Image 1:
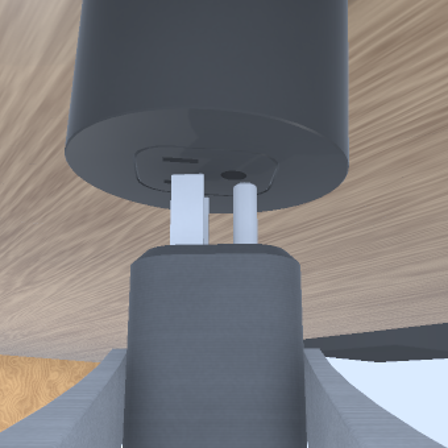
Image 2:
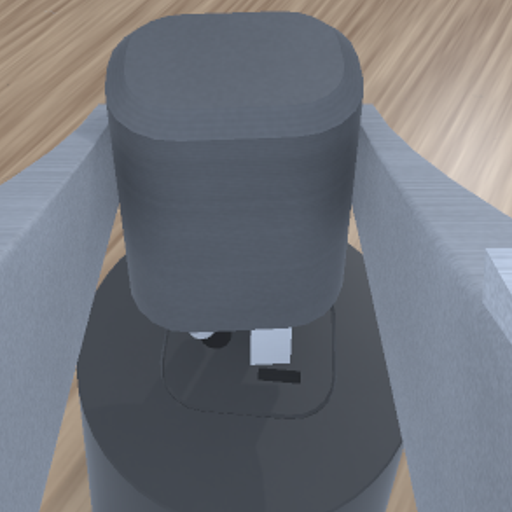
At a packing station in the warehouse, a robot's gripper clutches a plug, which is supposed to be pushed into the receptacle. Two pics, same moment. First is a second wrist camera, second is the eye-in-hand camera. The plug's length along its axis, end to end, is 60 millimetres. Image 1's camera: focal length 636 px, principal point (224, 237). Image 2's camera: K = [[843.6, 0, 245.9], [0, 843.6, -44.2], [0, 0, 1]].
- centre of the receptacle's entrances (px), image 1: (205, 173)
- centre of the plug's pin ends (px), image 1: (216, 186)
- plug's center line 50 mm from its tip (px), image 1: (215, 442)
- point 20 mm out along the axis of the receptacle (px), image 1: (199, 268)
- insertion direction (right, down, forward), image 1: [0.05, -0.96, 0.26]
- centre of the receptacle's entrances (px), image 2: (250, 336)
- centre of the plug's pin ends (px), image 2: (236, 325)
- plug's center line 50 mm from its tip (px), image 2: (234, 113)
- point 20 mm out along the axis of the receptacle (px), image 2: (256, 261)
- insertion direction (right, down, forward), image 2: [-0.05, 0.84, 0.54]
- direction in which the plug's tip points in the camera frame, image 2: [0.00, 0.82, 0.57]
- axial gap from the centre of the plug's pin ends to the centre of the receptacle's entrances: 2.5 mm
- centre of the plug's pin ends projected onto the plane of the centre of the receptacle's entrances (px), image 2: (236, 334)
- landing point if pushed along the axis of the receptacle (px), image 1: (216, 174)
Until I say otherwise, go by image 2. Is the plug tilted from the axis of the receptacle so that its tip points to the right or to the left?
right
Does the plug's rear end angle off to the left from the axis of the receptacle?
yes
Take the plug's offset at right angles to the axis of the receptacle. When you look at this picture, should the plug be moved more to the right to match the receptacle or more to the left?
right
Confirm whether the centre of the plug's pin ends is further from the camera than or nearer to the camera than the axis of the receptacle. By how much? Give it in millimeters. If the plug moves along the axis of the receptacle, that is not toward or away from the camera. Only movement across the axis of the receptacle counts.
further, 0.2 mm
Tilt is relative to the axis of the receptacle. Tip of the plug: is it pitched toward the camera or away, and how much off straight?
Away, 2.2°
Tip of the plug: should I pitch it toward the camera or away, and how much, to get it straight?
Toward, 2.2°
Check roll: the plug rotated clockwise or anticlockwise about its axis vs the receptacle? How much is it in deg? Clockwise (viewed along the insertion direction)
anticlockwise, 6.8°
